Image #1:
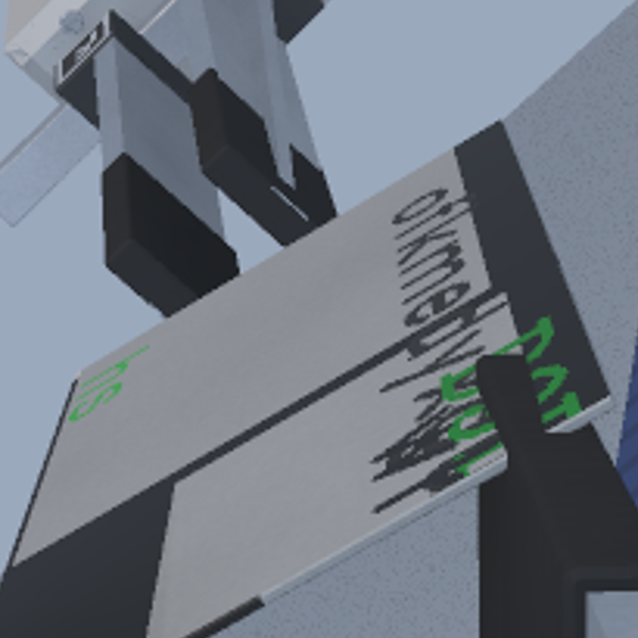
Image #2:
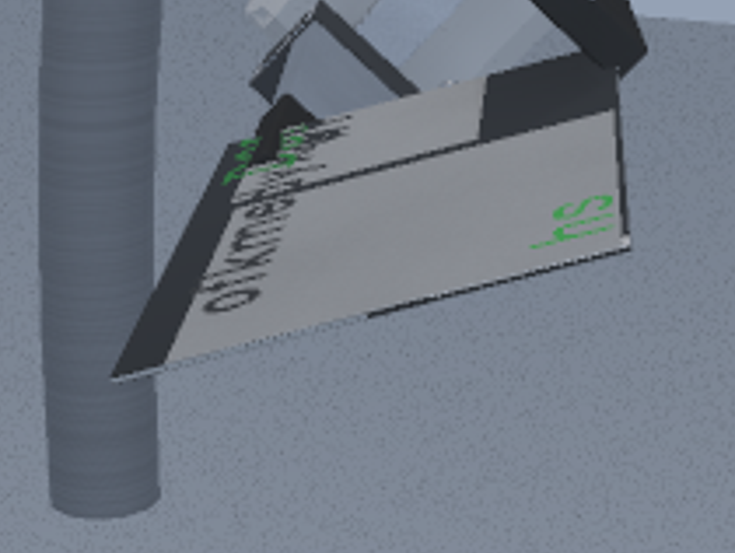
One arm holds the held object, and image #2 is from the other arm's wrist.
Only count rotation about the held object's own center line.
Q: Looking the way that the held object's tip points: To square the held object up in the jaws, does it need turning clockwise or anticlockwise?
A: Clockwise
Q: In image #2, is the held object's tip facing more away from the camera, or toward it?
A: Toward
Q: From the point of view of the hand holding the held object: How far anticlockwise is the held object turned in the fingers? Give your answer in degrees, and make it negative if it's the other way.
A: +31
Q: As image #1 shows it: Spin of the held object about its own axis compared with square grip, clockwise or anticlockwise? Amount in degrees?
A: Anticlockwise, 31 degrees
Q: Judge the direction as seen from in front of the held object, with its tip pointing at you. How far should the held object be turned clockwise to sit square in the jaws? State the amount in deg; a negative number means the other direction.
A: -31
